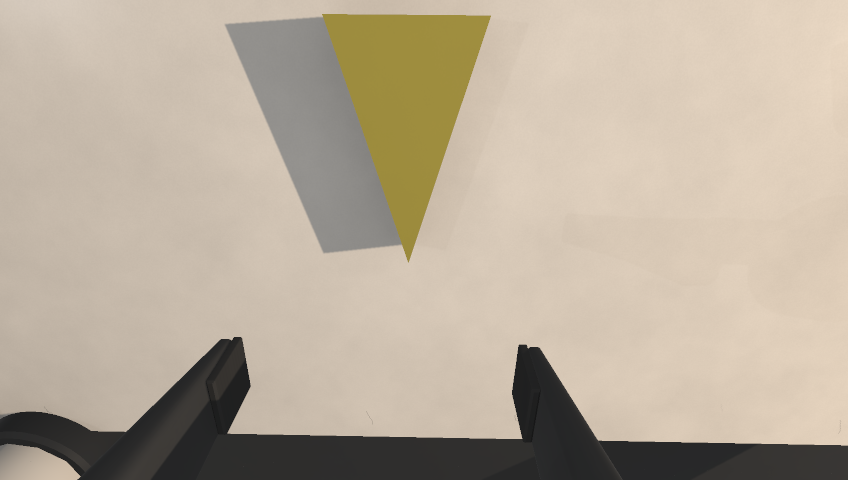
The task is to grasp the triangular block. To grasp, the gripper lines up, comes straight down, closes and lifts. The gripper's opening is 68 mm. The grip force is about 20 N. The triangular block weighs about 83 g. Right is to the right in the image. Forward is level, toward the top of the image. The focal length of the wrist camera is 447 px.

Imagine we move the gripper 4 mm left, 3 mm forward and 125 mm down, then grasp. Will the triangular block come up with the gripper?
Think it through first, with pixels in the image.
Open fingertips: (329, 191) and (463, 195)
Their height above the table: 13 mm
Way in: clear.
The fingers overlap it by 10 mm from their tips.
Width at the pads: 24 mm
Once gripped, the pads press on it about 15° from head-on.
Weight: about 83 g
Center of mass: (408, 107), 42 mm horizontally from the middle of where it's gripped
The pads can hold that.
Answer: Yes

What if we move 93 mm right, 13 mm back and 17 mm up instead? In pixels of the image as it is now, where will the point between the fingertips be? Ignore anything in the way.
(776, 462)
